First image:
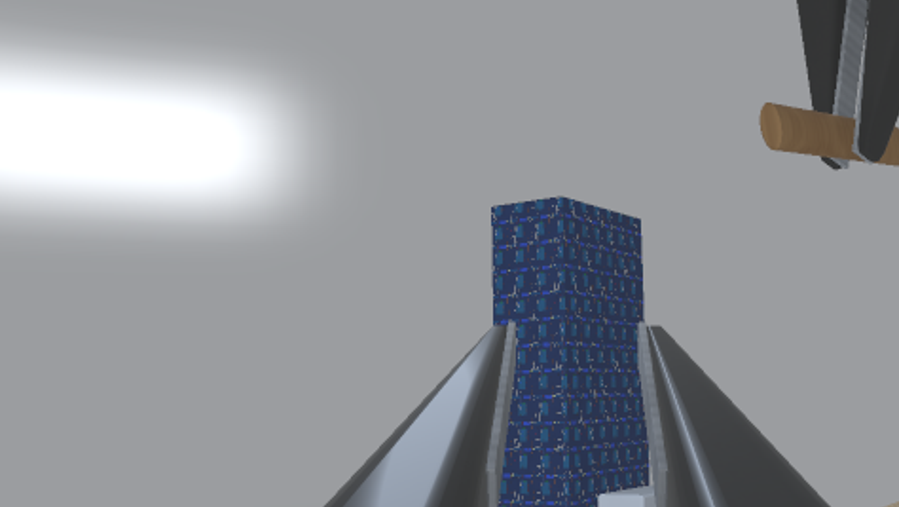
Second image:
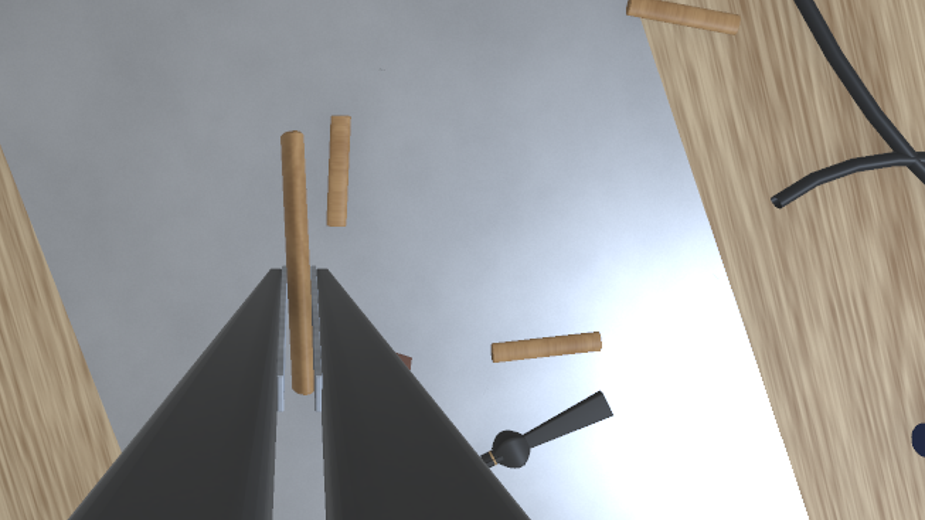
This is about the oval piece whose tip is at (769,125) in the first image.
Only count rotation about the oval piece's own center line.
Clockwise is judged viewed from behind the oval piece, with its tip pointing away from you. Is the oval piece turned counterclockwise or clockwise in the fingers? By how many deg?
Clockwise, 6.4 degrees
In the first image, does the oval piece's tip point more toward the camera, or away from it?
Toward
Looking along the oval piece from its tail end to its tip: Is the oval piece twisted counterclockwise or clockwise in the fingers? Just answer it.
Clockwise
